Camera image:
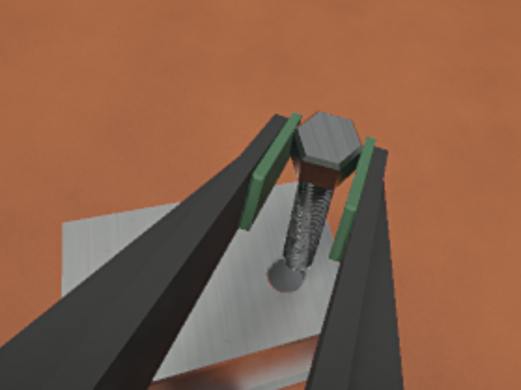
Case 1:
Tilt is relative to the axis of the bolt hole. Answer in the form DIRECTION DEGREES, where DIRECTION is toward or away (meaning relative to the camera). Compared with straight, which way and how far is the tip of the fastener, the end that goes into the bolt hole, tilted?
away 2
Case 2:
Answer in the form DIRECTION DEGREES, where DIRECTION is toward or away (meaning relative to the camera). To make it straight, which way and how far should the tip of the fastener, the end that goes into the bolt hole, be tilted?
toward 2
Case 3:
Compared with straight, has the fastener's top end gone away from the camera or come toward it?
Toward
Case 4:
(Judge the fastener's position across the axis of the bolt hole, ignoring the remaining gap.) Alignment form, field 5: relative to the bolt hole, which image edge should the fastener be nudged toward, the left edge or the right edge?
Left edge
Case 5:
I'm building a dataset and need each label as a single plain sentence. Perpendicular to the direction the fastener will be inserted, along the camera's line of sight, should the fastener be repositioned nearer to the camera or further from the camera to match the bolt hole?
It should be repositioned nearer to the camera.
